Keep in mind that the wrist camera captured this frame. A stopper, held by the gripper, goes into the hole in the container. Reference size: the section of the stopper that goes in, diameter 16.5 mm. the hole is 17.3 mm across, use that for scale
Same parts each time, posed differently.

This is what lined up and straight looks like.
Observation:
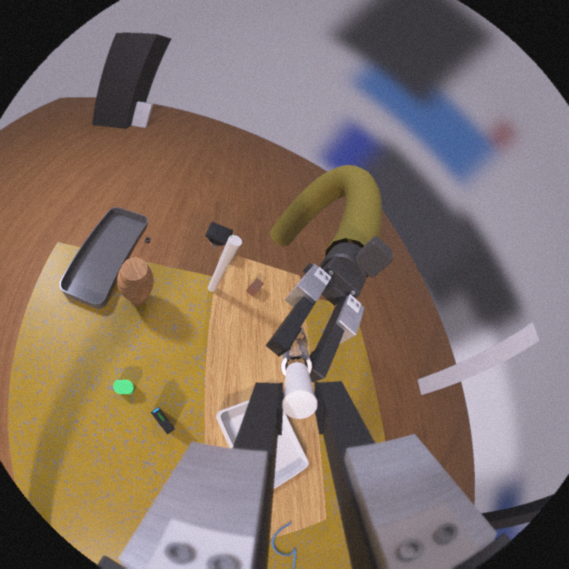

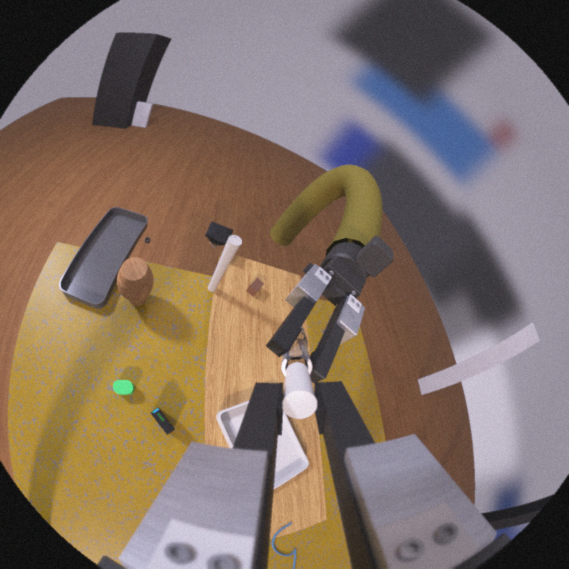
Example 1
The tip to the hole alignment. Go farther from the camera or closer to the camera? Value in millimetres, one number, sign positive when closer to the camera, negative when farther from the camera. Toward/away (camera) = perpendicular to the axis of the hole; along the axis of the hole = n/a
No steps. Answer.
0.0
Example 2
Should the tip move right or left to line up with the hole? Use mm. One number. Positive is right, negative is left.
0.1
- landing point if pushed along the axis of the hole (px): (296, 367)
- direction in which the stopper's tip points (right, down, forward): [0.01, -0.02, 1.00]
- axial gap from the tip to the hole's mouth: 9.5 mm

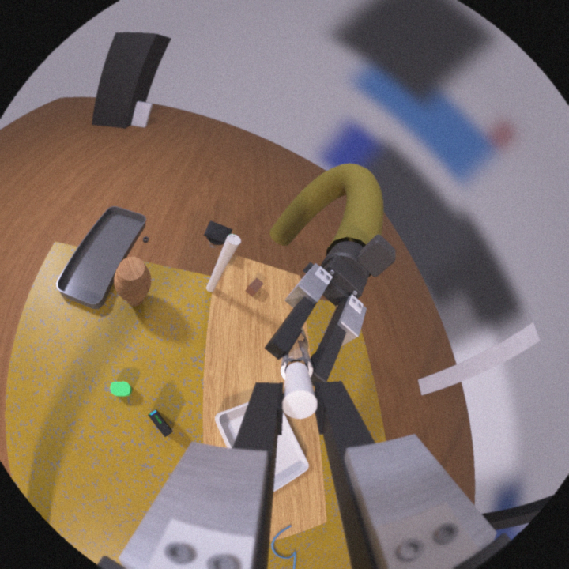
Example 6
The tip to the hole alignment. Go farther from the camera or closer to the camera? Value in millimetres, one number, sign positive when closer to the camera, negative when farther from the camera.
0.1
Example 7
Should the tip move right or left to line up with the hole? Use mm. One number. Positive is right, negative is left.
0.0
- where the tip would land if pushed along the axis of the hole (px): (296, 370)
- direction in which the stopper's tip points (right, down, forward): [0.00, -0.02, 1.00]
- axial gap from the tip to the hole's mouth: 3.3 mm

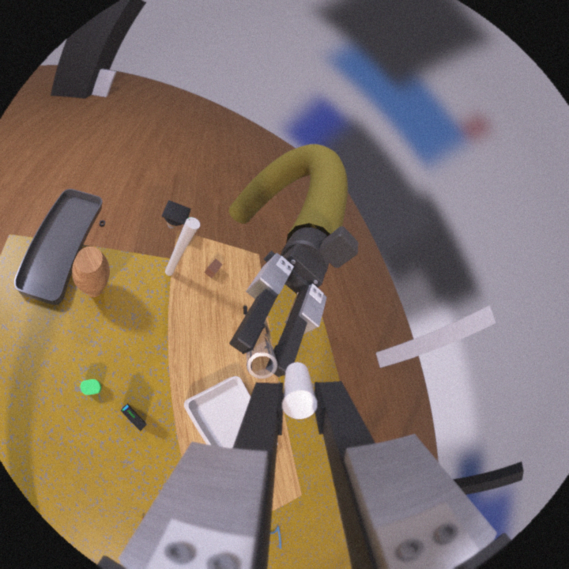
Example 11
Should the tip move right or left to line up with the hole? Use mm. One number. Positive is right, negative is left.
-22.2
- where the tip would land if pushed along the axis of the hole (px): (292, 362)
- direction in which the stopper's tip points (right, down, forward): [0.00, -0.02, 1.00]
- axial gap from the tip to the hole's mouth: 15.0 mm

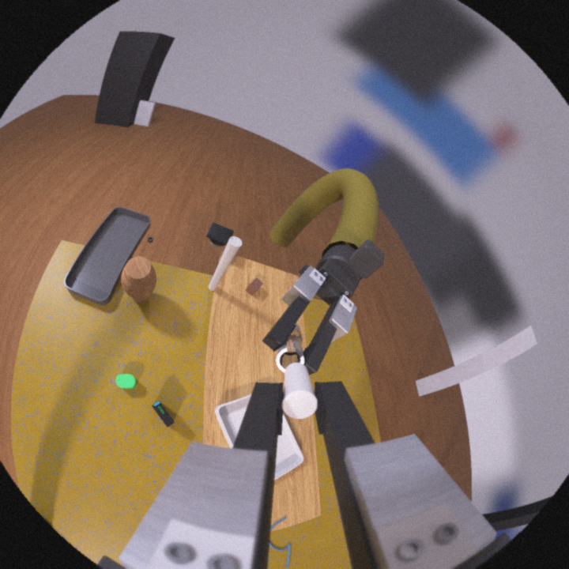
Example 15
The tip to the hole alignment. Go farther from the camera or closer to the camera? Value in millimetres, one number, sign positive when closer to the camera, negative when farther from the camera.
0.3
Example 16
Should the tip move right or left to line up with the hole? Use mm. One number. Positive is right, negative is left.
-4.2
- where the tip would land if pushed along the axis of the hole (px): (295, 360)
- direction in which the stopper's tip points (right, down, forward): [-0.01, -0.01, 1.00]
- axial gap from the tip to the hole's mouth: 24.1 mm
